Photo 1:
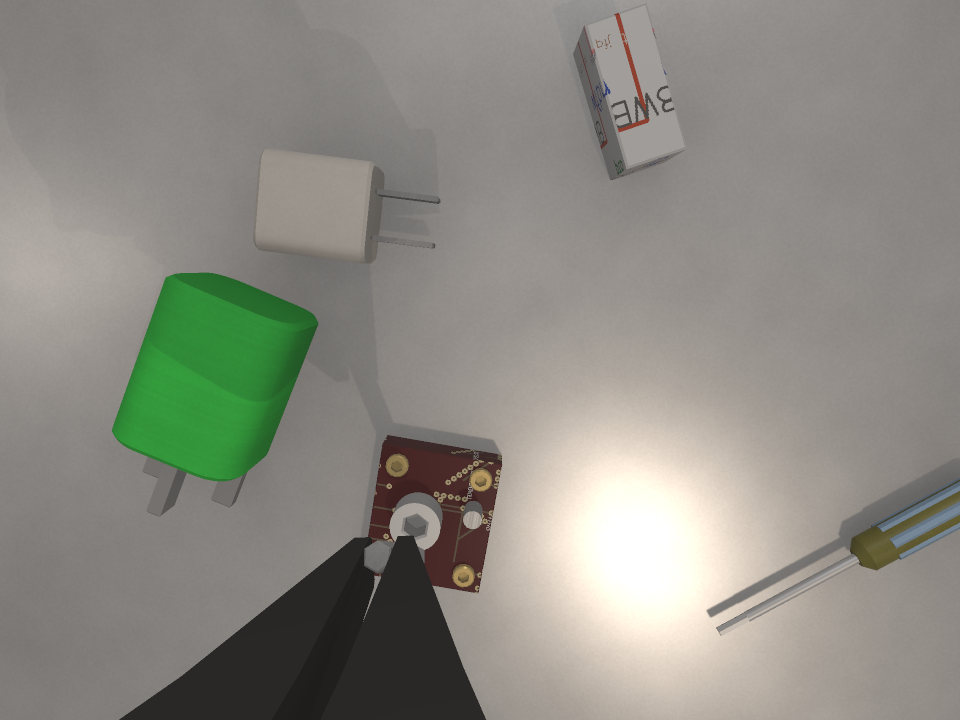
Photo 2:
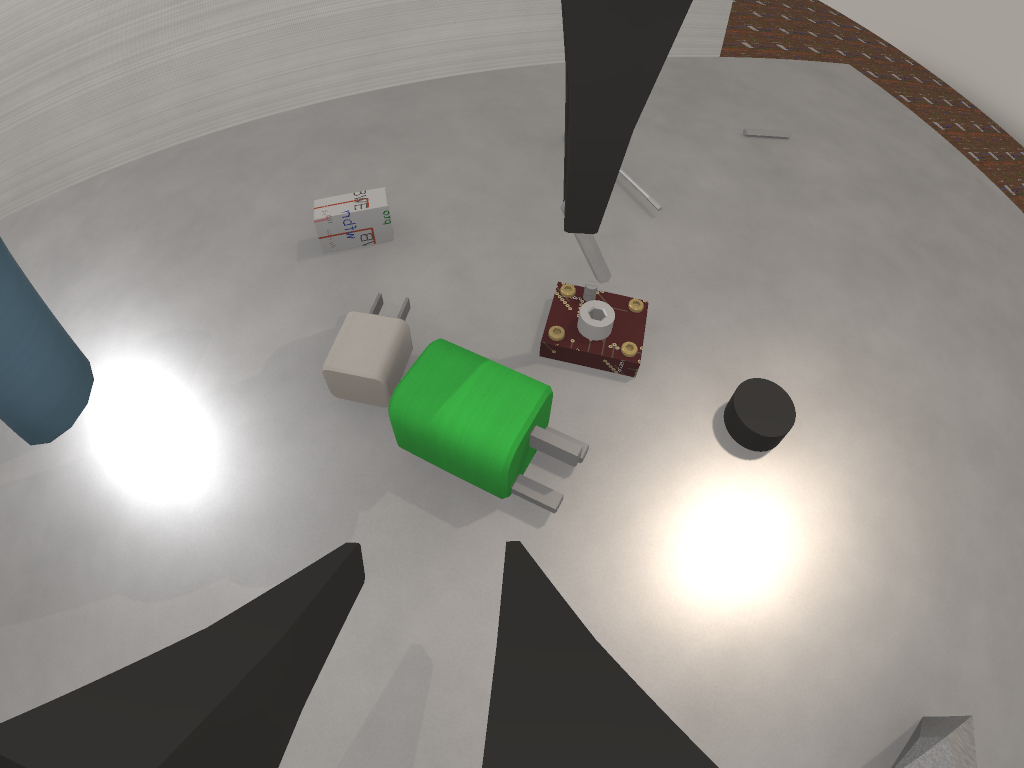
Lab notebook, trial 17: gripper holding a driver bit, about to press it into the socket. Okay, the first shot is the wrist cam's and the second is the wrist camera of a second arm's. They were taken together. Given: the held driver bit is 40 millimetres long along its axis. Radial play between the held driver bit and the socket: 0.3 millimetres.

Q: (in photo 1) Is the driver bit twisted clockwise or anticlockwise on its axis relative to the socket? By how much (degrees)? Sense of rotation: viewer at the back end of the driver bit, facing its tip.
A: anticlockwise, 13°
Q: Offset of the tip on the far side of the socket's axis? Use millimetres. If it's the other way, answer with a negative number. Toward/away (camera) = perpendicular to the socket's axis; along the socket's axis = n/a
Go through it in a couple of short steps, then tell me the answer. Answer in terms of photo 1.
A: Photo 1: tip at (414, 556), socket at (414, 527)
Photo 2: tip at (604, 278), socket at (597, 313)
Let g be the gap along the axis, d the offset away from photo 1's camera, and s the offset to the right in photo 1
s ≈ 1.9 mm
In photo 1 it looks 7.0 mm out along the axis: 0.41 g + 0.91 d - 0.01 s = 7.0
In photo 2 it looks 13.9 mm out along the axis: 0.68 g - 0.07 d + 0.73 s = 13.9
Solving: g = 18.3 mm, d = -0.6 mm
Answer: -0.6
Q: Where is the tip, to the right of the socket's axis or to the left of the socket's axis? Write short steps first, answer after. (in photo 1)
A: Tip at (414, 556), socket at (414, 527)
Gap along the axis ≈ 18.5 mm
Pushed straight in, it lands at (421, 527)
Its miss has a component of 6.7 px to the right
Scale that way ≈ 3.48 px/mm
Offset = 6.7 / 3.48 = 1.9 mm
Answer: right
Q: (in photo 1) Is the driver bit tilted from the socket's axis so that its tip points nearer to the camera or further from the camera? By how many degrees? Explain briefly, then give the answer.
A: Tip at (414, 556)
30 mm back along its center line: (388, 556)
If it were straight, that would be at (397, 620)
The difference has a component of 52.3 px nearer to the camera
At about 4.4 px/mm, that's 52.3 / 4.4 = 11.9 mm
Its back end leans asin(11.9 / 30) = 23° that way, so its tip points further from the camera
Answer: further, 23°
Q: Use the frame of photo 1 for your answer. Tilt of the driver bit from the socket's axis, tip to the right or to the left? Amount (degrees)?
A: right, 10°
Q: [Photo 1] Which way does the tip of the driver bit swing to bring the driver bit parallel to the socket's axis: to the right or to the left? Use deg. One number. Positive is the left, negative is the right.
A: +10
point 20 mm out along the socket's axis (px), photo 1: (405, 559)
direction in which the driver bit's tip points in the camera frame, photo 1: [0.09, 0.31, 0.95]
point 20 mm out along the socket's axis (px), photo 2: (604, 279)
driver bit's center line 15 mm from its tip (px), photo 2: (592, 252)
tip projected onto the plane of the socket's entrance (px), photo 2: (597, 309)
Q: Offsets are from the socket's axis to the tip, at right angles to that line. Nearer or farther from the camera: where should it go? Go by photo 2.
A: nearer
